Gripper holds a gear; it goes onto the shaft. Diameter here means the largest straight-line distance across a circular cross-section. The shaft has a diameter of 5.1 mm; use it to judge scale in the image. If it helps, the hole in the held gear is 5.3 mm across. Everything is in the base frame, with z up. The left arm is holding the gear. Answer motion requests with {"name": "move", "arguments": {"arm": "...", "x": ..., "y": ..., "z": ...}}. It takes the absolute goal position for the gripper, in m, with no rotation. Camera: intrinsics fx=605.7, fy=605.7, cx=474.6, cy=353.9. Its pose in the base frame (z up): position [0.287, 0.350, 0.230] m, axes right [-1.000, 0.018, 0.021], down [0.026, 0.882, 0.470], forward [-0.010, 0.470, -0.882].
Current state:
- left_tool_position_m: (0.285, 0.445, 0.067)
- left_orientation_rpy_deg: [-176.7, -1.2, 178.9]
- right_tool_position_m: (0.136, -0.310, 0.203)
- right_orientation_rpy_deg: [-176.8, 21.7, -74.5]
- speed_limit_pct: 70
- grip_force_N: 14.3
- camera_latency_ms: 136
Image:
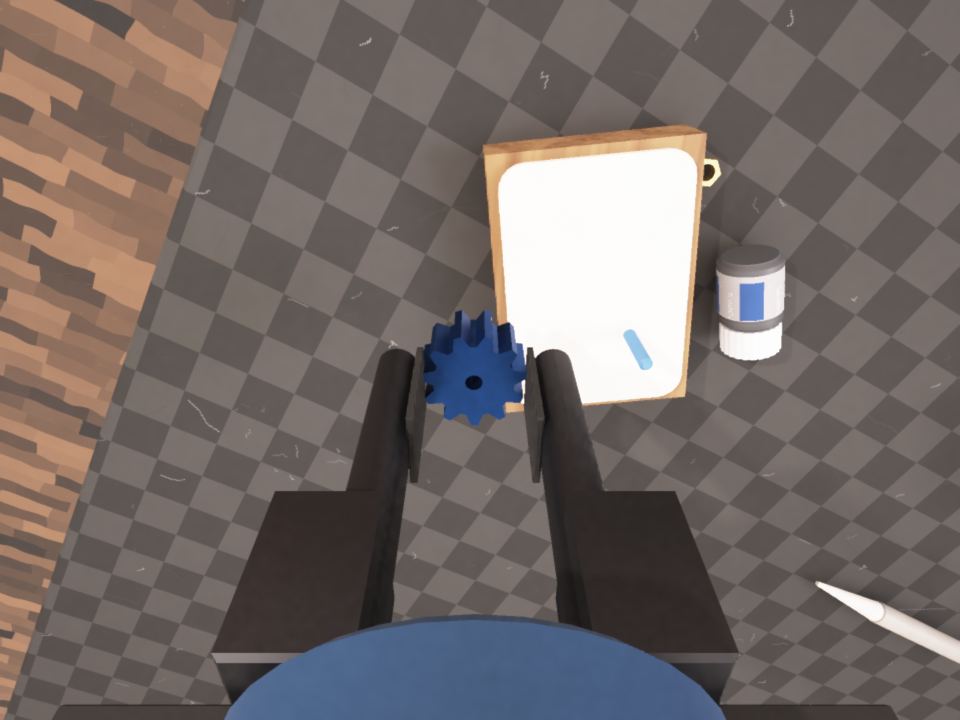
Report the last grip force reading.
14.3 N
